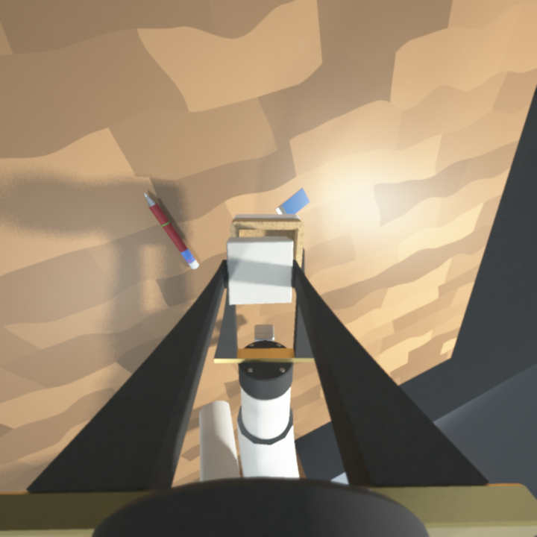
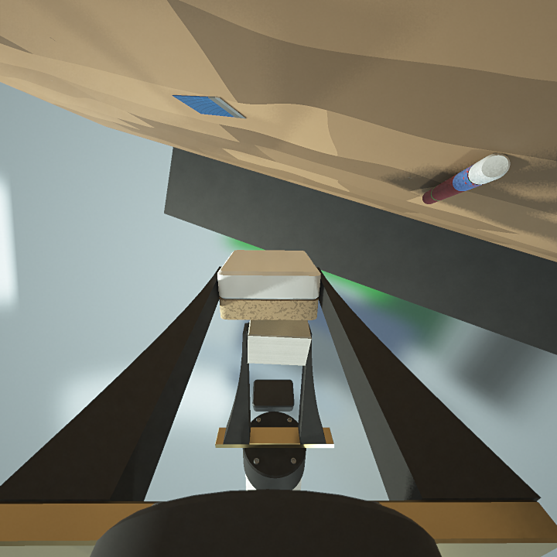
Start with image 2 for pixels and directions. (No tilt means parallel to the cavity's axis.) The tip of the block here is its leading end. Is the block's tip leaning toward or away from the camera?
It's leaning toward the camera.

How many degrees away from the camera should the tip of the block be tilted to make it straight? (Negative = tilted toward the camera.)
12°

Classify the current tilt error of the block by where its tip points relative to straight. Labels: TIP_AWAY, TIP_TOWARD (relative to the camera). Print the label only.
TIP_TOWARD

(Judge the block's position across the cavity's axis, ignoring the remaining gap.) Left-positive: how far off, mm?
-8 mm

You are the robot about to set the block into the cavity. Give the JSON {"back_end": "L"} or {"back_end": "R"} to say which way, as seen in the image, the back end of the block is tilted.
{"back_end": "L"}

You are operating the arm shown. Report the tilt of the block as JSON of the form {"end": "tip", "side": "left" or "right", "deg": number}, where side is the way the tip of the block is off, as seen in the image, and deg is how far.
{"end": "tip", "side": "right", "deg": 3}
